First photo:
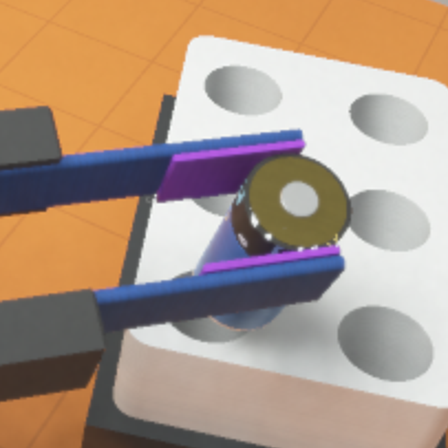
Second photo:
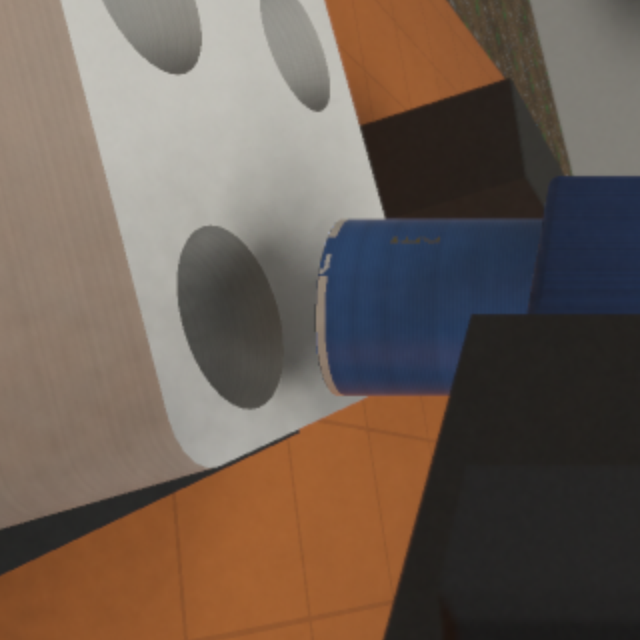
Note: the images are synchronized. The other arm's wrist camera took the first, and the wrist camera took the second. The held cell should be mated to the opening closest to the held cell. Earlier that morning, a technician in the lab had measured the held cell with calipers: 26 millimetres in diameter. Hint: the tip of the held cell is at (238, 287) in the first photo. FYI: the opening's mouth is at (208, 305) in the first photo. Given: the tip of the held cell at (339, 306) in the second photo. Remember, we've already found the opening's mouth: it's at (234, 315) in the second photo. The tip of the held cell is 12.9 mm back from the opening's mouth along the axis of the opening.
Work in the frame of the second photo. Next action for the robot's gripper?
Swing the held cell's tail end 17 deg toward the top of the picture and 6 deg to the near side, pivoting on its tip. Shift the held cell 3.1 mm toward the top of the picture and 6.2 mm to the near side. Then guide it straight in.
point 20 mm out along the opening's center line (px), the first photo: (221, 257)
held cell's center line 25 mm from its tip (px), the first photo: (266, 247)
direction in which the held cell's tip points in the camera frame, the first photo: [-0.16, 0.40, 0.90]
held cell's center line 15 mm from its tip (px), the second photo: (440, 306)
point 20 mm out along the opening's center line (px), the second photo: (363, 276)
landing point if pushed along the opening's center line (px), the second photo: (260, 330)
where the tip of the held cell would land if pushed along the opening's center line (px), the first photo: (229, 317)

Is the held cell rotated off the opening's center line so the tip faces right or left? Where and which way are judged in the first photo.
left
